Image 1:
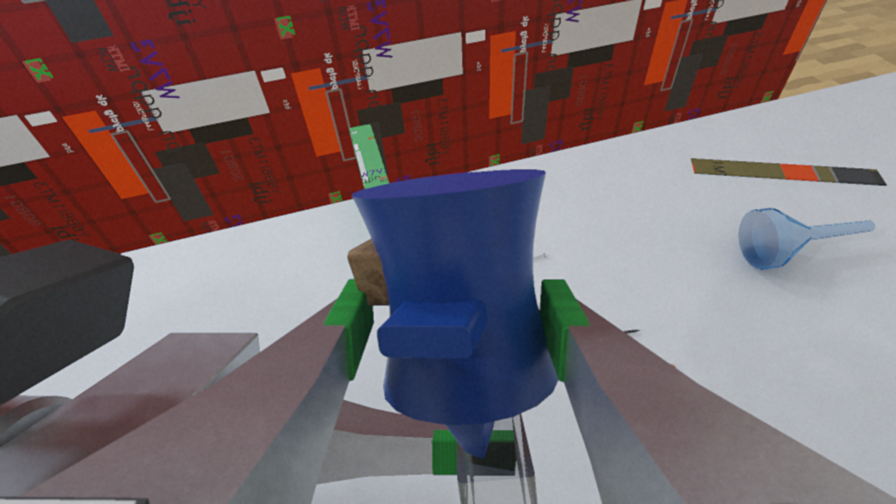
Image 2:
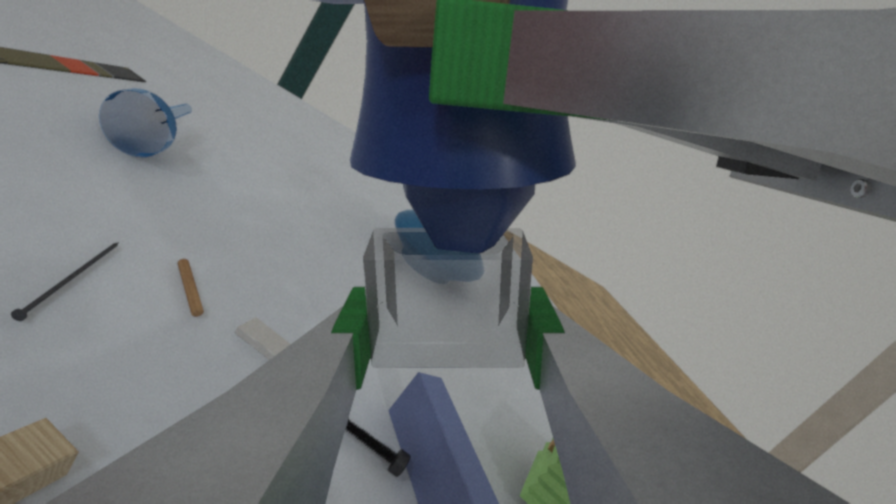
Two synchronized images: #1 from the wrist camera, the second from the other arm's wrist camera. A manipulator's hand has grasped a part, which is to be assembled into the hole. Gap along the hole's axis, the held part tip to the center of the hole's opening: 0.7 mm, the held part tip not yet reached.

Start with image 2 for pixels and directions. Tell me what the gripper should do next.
Twist the part 14° counterclockwise, as seen from its back end. Shift the part 3 mm left and 4 mm to the far side. Then guide it straight in.
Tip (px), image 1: (478, 440)
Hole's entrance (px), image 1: (491, 434)
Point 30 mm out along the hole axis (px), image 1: (481, 346)
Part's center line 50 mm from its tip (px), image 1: (460, 286)
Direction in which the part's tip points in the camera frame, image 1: [0.11, 0.97, 0.23]
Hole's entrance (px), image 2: (447, 242)
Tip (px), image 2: (461, 246)
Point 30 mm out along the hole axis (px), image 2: (447, 126)
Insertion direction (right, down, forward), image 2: [0.00, 0.91, 0.41]
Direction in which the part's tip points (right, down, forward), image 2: [-0.01, 0.92, 0.40]
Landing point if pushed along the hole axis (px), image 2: (461, 248)
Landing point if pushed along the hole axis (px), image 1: (478, 442)

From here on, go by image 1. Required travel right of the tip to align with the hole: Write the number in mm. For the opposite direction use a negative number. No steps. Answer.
4
